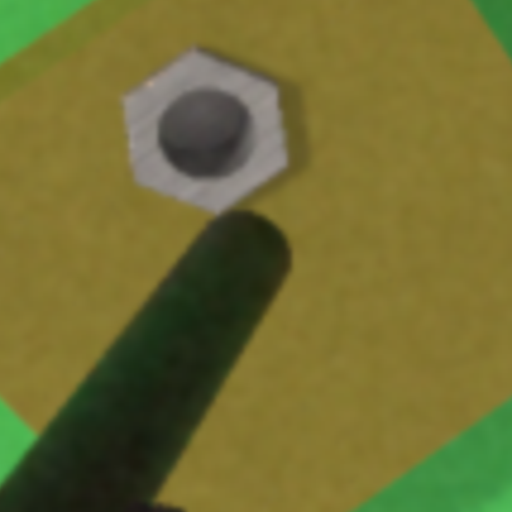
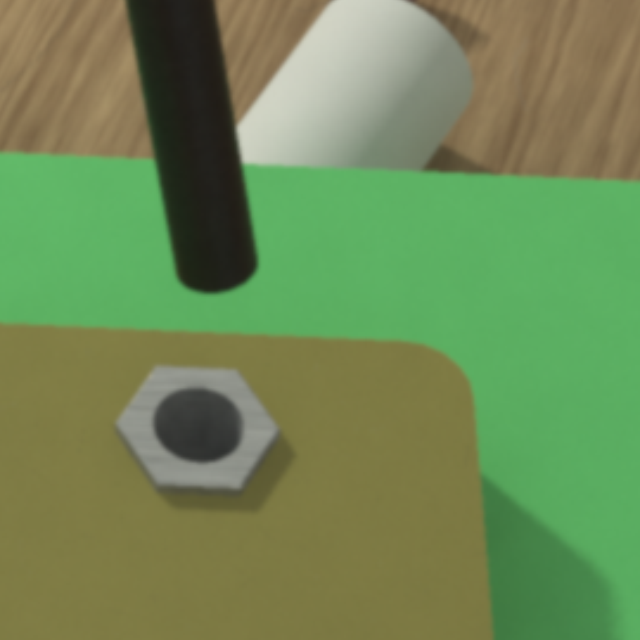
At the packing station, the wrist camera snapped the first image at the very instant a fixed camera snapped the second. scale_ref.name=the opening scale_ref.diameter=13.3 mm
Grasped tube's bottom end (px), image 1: x=244, y=255
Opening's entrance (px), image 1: x=207, y=134
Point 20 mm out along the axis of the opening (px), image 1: x=225, y=178
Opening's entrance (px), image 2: x=198, y=424
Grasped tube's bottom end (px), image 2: x=216, y=265
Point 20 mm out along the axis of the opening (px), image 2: x=214, y=344
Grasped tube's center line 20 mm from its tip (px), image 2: x=196, y=152
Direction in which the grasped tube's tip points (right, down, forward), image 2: [0.19, 0.73, 0.65]
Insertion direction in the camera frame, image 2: [-0.05, 0.57, 0.82]
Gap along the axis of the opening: 41.2 mm
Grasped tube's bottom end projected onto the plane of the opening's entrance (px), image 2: x=184, y=436
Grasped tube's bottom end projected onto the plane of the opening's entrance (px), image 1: x=204, y=154

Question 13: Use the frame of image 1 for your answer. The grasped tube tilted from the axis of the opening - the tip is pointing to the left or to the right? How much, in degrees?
17° right

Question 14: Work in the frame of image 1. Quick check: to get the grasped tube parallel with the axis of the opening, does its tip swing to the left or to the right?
Left

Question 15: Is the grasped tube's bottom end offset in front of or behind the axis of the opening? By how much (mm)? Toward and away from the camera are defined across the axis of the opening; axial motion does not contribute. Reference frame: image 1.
2.6 mm behind

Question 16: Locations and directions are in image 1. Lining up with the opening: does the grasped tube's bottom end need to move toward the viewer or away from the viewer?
Toward

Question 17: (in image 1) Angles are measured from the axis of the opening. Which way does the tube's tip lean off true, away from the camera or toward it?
Away

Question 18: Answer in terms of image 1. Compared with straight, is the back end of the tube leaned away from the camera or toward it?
Toward the camera
